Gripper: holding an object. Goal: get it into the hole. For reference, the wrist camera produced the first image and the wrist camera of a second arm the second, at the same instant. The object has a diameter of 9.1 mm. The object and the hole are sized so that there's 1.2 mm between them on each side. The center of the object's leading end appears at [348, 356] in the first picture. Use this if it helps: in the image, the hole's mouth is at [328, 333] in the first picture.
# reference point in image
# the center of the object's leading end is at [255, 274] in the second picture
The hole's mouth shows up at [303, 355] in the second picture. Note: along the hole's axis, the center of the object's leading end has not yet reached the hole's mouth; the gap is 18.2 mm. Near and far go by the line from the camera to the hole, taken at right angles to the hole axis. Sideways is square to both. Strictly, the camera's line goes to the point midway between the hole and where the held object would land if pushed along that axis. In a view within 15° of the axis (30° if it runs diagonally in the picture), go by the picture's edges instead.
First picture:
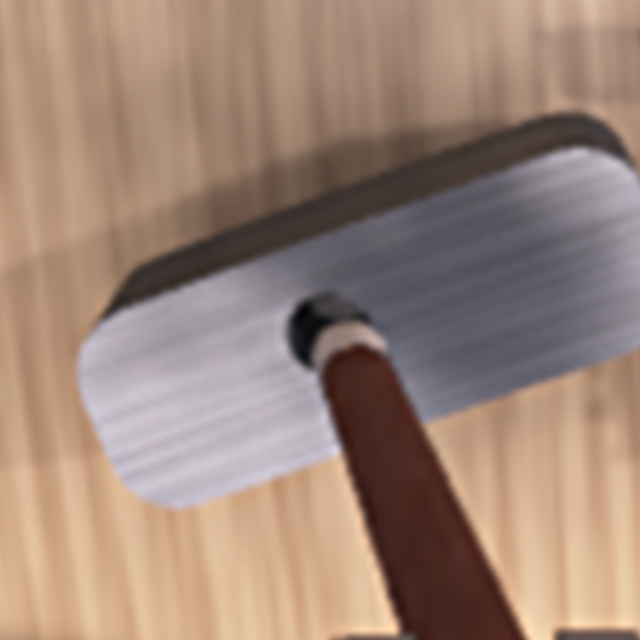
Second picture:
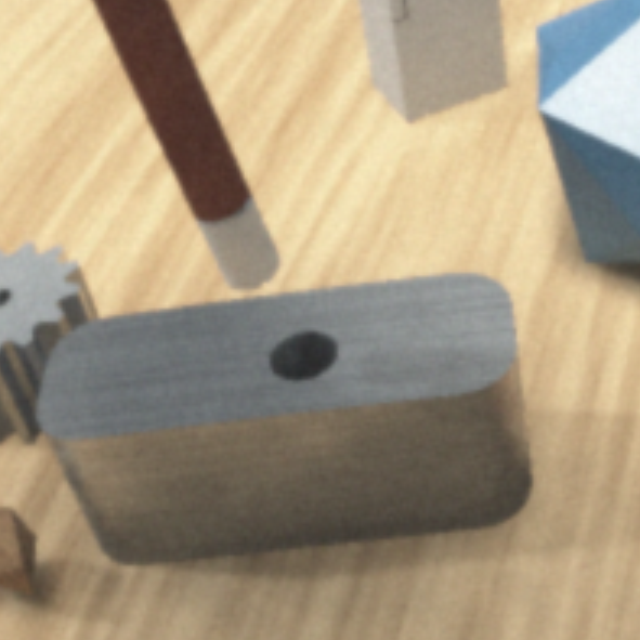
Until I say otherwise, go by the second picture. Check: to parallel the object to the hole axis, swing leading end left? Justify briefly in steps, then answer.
Leading end at [255, 274]
30 mm back along its center line: [183, 118]
If it were straight, that would be at [212, 110]
The difference has a component of 30.4 px left
At about 7.22 px/mm, that's 30.4 / 7.22 = 4.2 mm
Its rear end leans asin(4.2 / 30) = 8° that way, so its leading end points right
=> Yes
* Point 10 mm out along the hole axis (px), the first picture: [324, 353]
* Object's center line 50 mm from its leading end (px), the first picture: [386, 450]
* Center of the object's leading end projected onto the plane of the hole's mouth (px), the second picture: [279, 360]
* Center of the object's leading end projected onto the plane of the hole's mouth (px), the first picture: [355, 320]
